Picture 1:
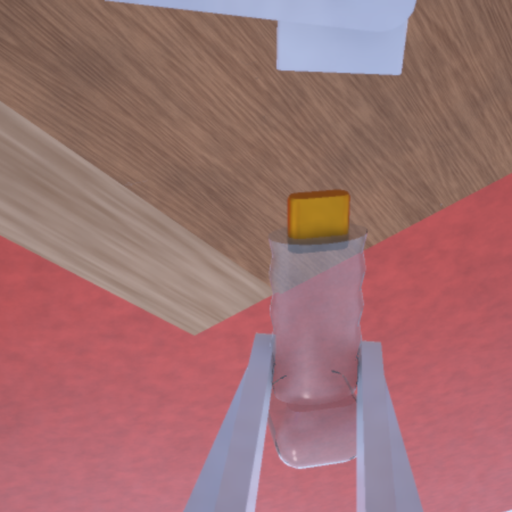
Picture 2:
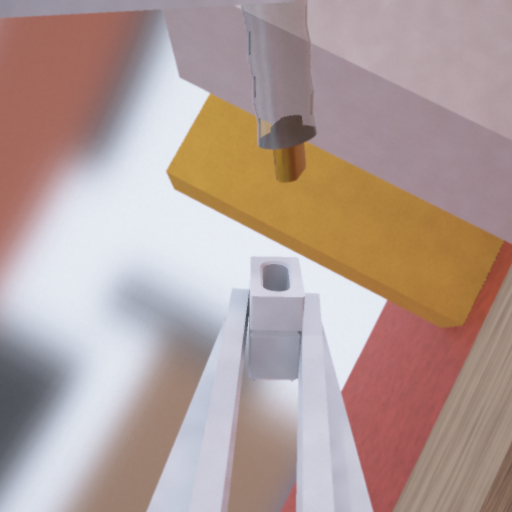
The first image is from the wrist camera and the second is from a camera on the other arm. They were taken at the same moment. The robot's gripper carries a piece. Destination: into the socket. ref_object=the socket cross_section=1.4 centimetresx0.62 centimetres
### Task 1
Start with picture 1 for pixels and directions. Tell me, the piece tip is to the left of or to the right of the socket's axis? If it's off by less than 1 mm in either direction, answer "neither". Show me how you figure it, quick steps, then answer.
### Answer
Tip at (318, 194), socket at (339, 61)
Gap along the axis ≈ 25.2 mm
Pushed straight in, it lands at (327, 57)
Its miss has a component of 11.9 px to the left
Scale that way ≈ 6.02 px/mm
Offset = 11.9 / 6.02 = 2.0 mm
Answer: left
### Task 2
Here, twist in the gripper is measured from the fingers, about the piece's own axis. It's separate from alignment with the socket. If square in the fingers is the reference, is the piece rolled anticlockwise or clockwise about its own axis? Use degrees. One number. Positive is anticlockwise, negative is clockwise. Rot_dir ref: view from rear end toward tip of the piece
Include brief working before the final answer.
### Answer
Across its tip, its midline runs from (289, 196) to (347, 191)
Square in the fingers, that would run from (288, 193) to (349, 194)
So it's rolled about 17° clockwise
Answer: -17
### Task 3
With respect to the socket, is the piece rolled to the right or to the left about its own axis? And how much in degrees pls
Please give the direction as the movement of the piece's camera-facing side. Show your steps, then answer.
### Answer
Across its tip, its midline runs from (289, 196) to (347, 191)
Matched to the socket, that would run from (288, 193) to (349, 194)
So it's rolled about 17° to the right
Answer: right, 17°
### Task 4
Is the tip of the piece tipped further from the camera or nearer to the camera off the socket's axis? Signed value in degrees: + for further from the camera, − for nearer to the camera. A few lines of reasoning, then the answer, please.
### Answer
Tip at (318, 194)
50 mm back along its center line: (315, 408)
If it were straight, that would be at (307, 387)
The difference has a component of 22.2 px nearer to the camera
At about 3.02 px/mm, that's 22.2 / 3.02 = 7.4 mm
Its rear end leans asin(7.4 / 50) = 9° that way, so its tip points further from the camera
Answer: 9
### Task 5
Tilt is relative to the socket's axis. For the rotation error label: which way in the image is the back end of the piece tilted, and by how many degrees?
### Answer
Right, 2°
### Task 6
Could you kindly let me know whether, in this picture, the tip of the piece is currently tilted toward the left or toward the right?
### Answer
The tip is tilted toward the left.
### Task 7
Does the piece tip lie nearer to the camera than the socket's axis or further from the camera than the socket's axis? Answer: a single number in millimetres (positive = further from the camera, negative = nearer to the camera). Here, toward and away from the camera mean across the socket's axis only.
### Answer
2.1
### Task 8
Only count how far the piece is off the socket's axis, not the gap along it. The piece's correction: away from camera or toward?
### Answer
Toward the camera.
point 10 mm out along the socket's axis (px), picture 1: (334, 120)
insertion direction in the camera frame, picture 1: [0.01, -0.81, -0.59]
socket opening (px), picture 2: (276, 275)
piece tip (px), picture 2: (291, 174)
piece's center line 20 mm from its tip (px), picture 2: (282, 74)
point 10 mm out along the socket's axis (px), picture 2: (278, 236)
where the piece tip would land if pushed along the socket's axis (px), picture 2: (285, 279)
